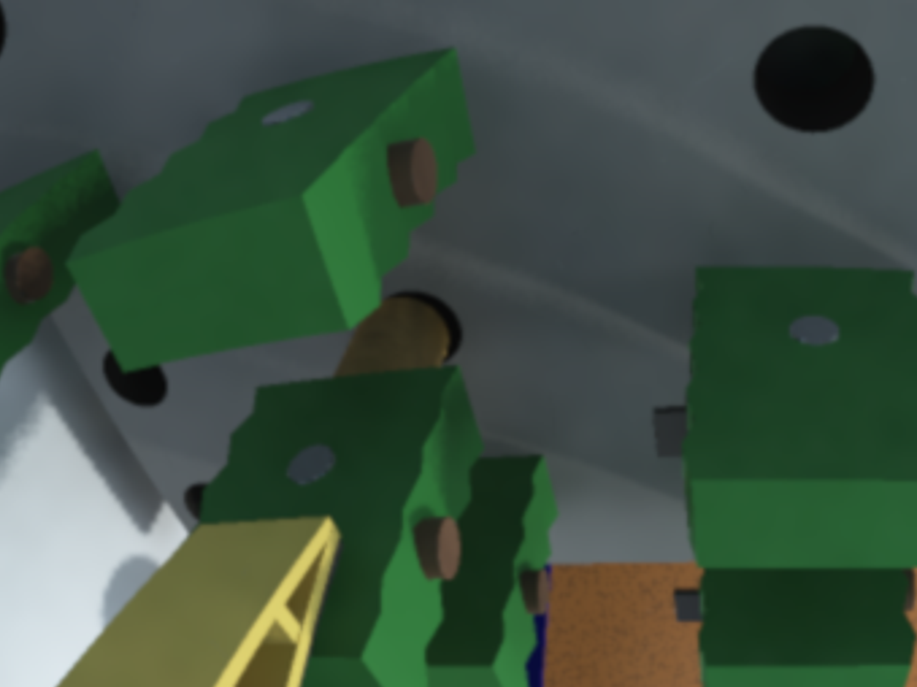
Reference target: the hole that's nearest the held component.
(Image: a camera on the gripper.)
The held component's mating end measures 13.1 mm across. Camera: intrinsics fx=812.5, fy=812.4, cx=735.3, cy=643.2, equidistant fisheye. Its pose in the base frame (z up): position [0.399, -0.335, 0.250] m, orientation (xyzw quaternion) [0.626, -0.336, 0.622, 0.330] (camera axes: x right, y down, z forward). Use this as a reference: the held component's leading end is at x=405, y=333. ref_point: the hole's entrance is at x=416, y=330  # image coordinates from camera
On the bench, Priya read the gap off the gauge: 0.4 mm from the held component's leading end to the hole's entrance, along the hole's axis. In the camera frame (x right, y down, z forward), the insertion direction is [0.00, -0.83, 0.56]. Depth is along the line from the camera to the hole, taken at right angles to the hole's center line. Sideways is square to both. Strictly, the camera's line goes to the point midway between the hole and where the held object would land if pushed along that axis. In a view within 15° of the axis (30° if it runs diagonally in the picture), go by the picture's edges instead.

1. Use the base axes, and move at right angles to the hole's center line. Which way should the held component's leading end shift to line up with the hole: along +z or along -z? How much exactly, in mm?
+z, 1.7 mm
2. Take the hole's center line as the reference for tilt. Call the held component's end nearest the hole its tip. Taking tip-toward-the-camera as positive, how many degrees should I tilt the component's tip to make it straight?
-2 degrees
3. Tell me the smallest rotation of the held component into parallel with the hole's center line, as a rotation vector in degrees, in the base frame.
[0, 0, -2]
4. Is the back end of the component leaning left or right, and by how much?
Right, 2°
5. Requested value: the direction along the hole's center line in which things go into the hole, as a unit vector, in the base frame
[1.00, 0.00, 0.00]
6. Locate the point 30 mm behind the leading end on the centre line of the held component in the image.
x=338, y=492
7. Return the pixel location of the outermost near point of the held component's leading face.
x=420, y=301
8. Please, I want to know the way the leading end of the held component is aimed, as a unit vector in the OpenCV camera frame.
[0.00, -0.85, 0.52]
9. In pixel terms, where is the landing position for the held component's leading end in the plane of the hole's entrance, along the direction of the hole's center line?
x=406, y=331
